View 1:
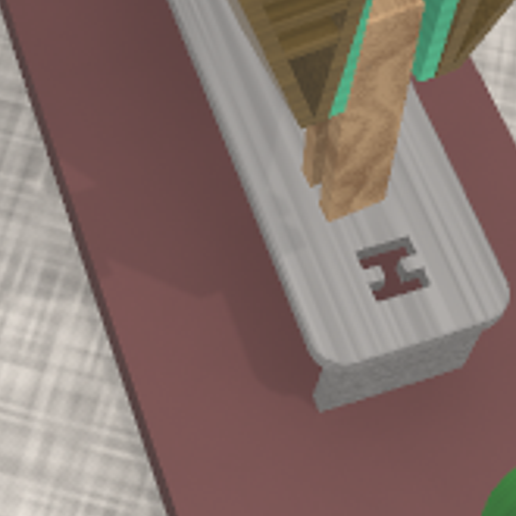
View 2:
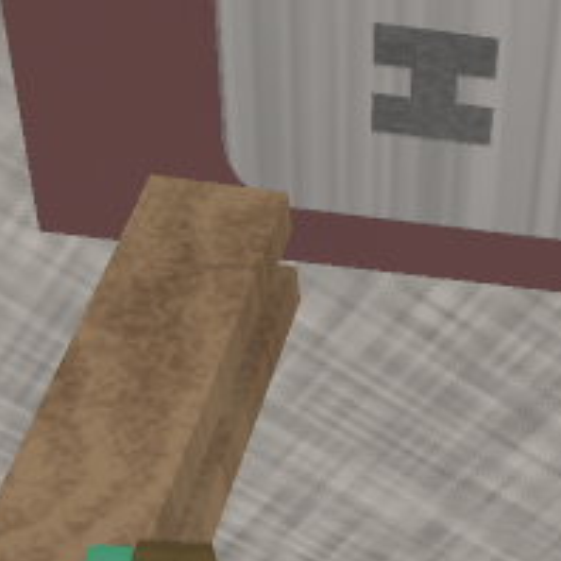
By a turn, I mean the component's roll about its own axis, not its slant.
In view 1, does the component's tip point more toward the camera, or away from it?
away

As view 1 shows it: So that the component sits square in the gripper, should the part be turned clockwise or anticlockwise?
anticlockwise

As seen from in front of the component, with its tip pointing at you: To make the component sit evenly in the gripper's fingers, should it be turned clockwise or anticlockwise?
clockwise
